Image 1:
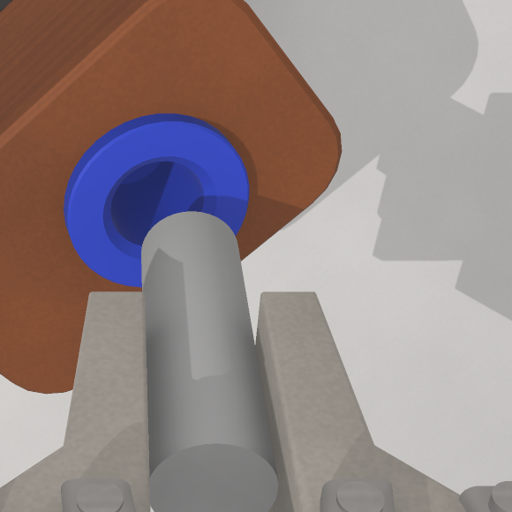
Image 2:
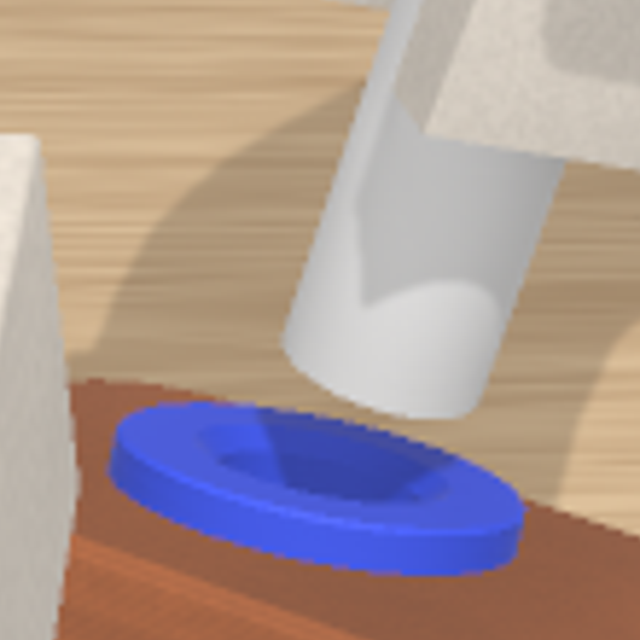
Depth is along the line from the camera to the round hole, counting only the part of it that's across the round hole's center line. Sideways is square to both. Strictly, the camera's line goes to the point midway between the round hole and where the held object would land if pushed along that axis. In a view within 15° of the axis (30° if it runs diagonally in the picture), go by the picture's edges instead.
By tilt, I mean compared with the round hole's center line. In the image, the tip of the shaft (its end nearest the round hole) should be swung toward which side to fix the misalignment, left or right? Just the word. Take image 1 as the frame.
left

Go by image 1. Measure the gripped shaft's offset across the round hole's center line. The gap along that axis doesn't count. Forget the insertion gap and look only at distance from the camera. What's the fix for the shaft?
Move it toward the camera.

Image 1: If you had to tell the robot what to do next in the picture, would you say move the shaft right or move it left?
I'd say move it left.

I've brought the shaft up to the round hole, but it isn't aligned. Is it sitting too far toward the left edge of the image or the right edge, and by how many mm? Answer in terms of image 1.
The right edge, 0.8 mm

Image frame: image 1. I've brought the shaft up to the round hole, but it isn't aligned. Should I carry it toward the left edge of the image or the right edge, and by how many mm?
The left edge, 0.8 mm
